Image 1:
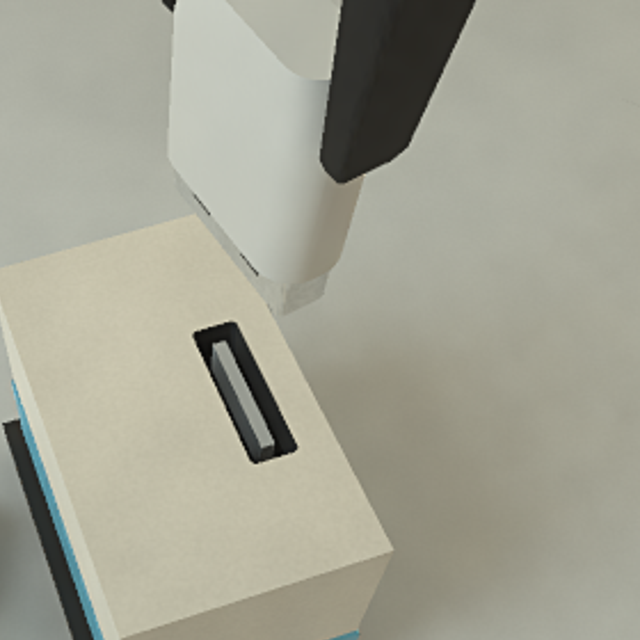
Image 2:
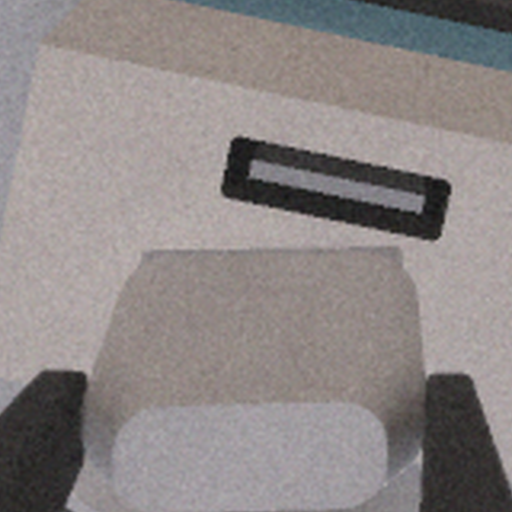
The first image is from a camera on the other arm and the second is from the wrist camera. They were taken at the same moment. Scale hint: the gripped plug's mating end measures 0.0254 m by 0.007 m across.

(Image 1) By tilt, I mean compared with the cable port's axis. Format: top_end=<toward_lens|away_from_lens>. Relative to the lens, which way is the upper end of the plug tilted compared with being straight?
top_end=toward_lens
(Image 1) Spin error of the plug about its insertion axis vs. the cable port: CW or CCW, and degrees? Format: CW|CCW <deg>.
CCW 12
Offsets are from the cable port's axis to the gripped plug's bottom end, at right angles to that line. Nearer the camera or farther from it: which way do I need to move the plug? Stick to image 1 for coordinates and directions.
Nearer the camera.
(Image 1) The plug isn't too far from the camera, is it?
Yes, it is.
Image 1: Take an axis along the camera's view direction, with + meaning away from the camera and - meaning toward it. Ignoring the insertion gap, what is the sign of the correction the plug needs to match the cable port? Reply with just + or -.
-
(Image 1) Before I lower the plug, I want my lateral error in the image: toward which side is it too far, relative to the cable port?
The left.
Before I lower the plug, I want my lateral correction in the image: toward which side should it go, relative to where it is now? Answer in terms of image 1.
The right.
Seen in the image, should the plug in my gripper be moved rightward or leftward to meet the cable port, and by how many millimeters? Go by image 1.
Rightward, 2.0 mm
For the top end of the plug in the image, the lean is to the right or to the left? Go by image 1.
right
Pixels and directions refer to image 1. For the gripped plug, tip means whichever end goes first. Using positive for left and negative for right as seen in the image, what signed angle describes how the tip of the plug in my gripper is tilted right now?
2°
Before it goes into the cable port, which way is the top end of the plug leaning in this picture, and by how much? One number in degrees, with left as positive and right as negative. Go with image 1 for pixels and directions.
-2°
